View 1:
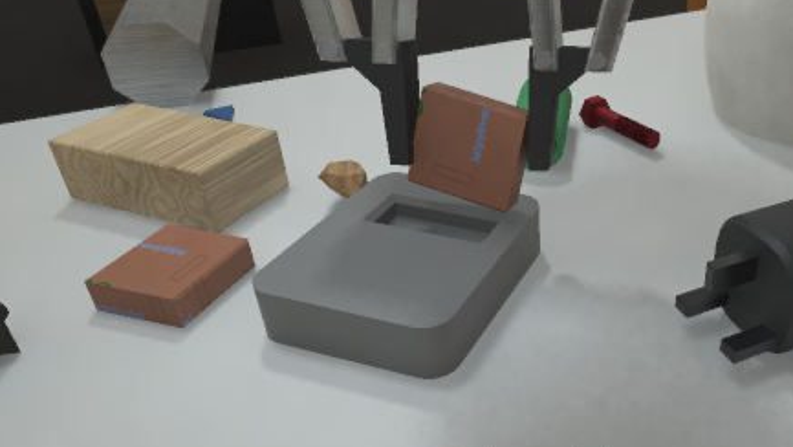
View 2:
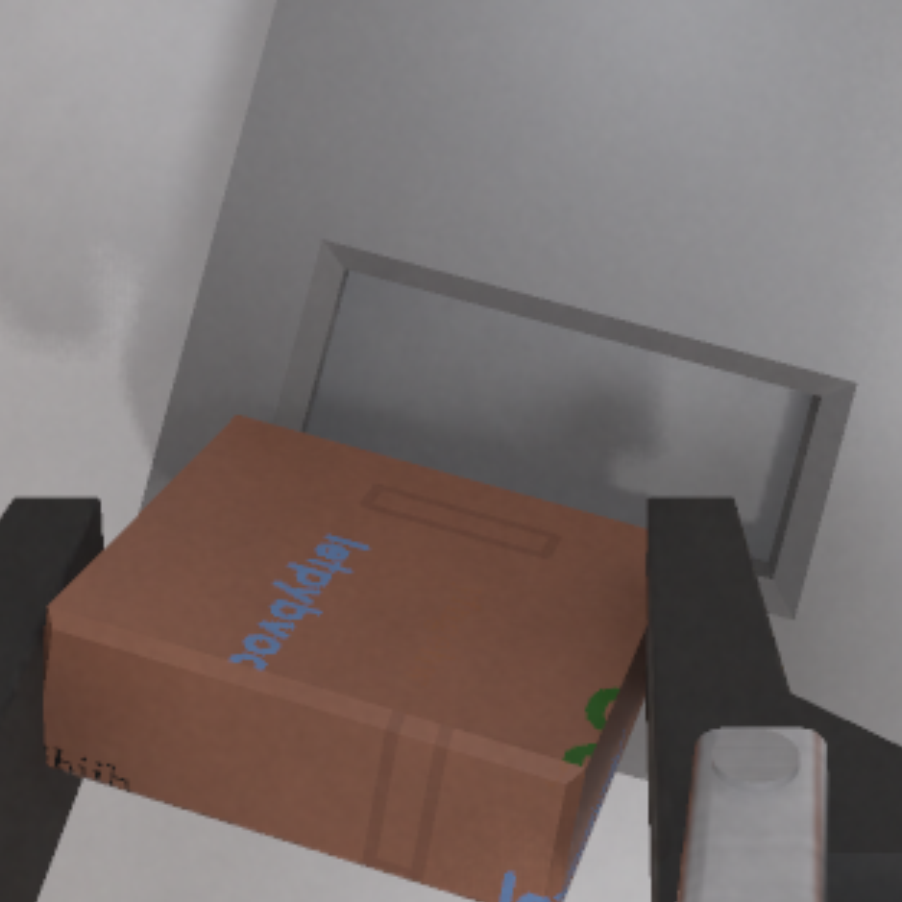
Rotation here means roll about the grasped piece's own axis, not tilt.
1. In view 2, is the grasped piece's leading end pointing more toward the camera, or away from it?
away
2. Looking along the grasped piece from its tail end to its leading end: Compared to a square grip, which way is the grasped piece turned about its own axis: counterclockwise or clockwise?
clockwise
